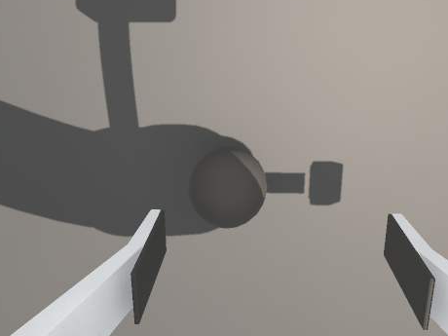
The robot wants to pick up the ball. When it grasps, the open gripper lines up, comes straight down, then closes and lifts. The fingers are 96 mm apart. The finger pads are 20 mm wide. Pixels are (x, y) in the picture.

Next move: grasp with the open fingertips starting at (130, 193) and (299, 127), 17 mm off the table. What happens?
It's held firmly, and lifts cleanly.
